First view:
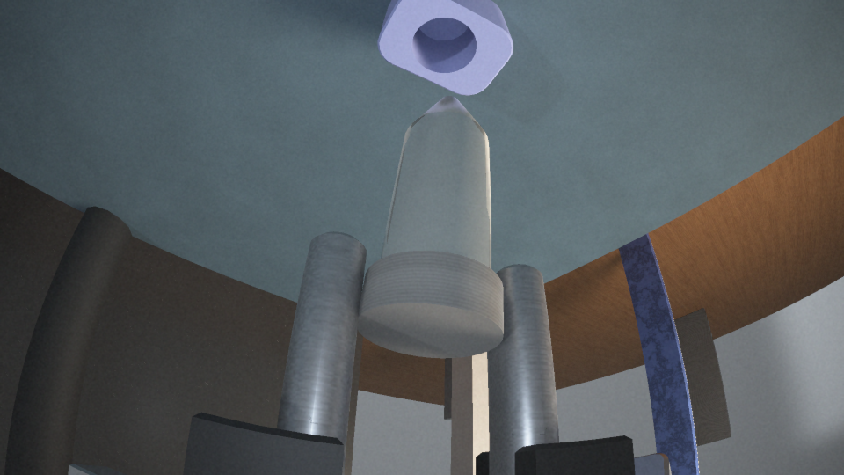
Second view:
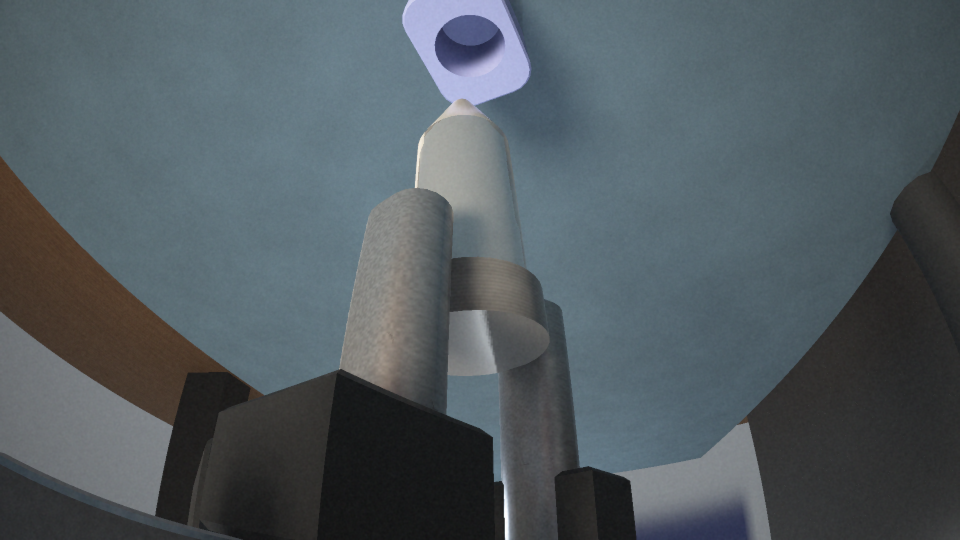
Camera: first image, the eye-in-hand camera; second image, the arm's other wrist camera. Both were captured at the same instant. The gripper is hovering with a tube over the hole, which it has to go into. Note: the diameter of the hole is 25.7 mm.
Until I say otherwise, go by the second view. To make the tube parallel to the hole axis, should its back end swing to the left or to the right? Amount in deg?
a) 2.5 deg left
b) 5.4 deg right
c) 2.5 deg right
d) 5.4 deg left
a

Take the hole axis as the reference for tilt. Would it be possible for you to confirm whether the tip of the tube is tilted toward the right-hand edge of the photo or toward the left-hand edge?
It is tilted toward the left-hand edge.

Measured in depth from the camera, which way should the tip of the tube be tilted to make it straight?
Away from the camera

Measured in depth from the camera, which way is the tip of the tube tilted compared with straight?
Toward the camera

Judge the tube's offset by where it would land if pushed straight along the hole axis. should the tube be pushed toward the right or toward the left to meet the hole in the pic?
toward the right

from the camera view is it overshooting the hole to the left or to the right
to the left

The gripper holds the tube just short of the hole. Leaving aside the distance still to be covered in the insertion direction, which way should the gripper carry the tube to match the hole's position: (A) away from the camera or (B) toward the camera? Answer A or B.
B
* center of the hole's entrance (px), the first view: (444, 46)
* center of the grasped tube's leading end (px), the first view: (449, 103)
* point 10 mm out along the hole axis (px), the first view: (444, 57)
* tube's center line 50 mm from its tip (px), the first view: (438, 235)
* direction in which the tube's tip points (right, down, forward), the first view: [0.10, -0.81, 0.58]
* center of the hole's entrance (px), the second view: (469, 46)
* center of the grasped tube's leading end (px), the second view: (461, 106)
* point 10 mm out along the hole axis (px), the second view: (469, 57)
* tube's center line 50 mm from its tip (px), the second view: (467, 244)
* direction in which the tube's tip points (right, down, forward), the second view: [-0.05, -0.82, 0.57]
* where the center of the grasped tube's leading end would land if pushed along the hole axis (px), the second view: (464, 48)
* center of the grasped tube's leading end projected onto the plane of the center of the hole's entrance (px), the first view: (447, 42)

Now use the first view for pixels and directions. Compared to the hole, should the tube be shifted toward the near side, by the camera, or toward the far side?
Toward the far side, 1.7 mm.

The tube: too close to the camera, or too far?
Too close

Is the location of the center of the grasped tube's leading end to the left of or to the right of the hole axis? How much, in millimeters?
right, 1.1 mm

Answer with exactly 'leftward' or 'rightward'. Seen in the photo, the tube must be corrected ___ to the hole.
leftward
